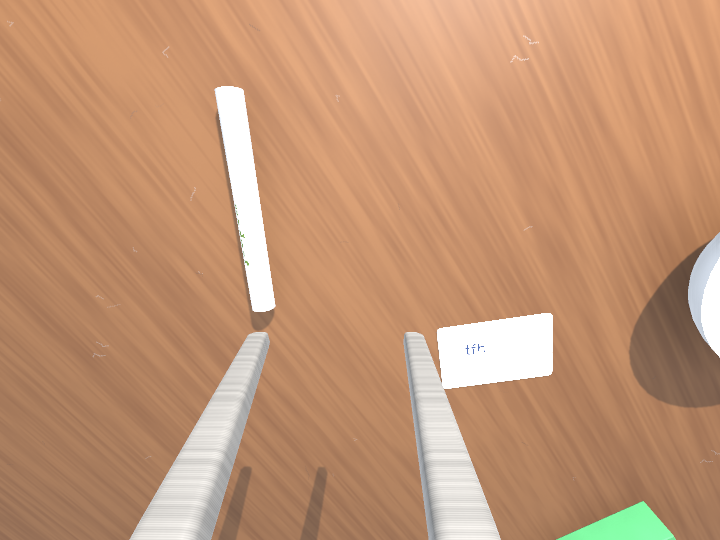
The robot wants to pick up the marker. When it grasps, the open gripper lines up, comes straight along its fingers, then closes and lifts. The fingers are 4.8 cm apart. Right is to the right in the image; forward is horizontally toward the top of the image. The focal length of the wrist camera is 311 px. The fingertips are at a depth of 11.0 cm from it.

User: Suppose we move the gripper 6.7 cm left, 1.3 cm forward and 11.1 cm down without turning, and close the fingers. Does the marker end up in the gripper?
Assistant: Yes

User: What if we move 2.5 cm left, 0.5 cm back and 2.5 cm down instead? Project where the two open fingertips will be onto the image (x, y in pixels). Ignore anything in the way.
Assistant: (229, 320) and (339, 320)

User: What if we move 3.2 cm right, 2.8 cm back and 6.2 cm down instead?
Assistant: (361, 329) and (445, 329)

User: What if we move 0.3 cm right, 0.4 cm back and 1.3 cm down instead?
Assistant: (286, 331) and (406, 331)

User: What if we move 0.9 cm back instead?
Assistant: (270, 360) and (402, 361)

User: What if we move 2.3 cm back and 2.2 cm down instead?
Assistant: (287, 359) and (395, 359)

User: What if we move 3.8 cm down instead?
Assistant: (292, 298) and (393, 298)

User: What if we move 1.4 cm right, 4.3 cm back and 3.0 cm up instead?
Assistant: (297, 515) and (458, 516)

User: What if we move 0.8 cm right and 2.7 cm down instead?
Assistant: (304, 308) and (414, 308)
